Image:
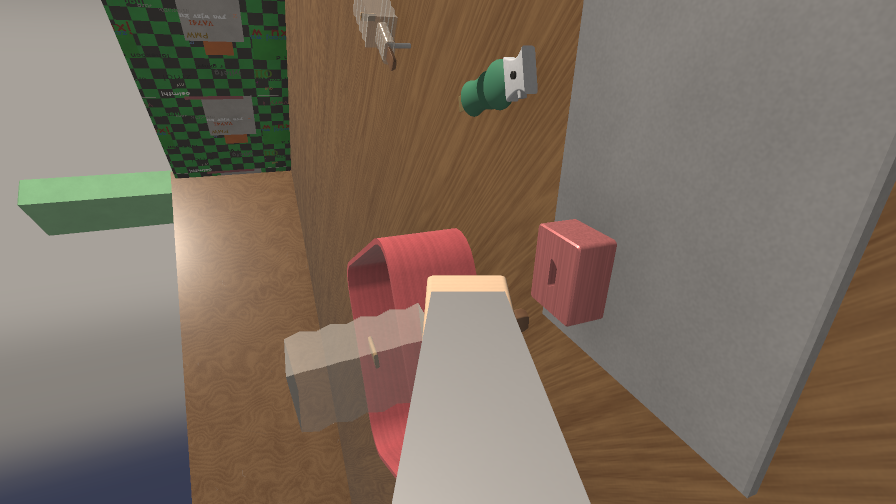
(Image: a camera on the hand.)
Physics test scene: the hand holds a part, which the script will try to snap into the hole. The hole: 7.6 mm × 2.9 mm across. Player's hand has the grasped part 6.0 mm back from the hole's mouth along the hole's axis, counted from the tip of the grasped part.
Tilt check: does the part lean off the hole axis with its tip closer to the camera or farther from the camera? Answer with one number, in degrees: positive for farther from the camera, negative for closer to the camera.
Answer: -6
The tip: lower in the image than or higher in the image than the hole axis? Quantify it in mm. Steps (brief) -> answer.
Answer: Tip at (527, 320), hole at (552, 274)
Gap along the axis ≈ 6.0 mm
Pushed straight in, it lands at (547, 316)
Its miss has a component of 39.9 px down in the image
Scale that way ≈ 3.99 px/mm
Offset = 39.9 / 3.99 = 10.0 mm
Answer: lower, 10.0 mm
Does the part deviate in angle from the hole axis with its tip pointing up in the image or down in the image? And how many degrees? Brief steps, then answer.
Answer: Tip at (527, 320)
50 mm back along its center line: (327, 375)
If it were straight, that would be at (326, 365)
The difference has a component of 11.3 px down in the image
At about 4.66 px/mm, that's 11.3 / 4.66 = 2.4 mm
Its tail end leans asin(2.4 / 50) = 3° that way, so its tip points up in the image
Answer: up, 3 degrees
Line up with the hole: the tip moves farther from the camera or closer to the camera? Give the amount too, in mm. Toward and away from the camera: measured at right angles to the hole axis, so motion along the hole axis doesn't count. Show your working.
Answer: Tip at (527, 320), hole at (552, 274)
Gap along the axis ≈ 6.0 mm
Pushed straight in, it lands at (547, 316)
Its miss has a component of 14.6 px farther from the camera
Scale that way ≈ 2.17 px/mm
Offset = 14.6 / 2.17 = 6.7 mm
Answer: closer, 6.7 mm
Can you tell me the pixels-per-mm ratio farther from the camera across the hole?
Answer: 2.3
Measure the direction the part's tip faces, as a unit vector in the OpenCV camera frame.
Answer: [0.94, -0.20, 0.27]
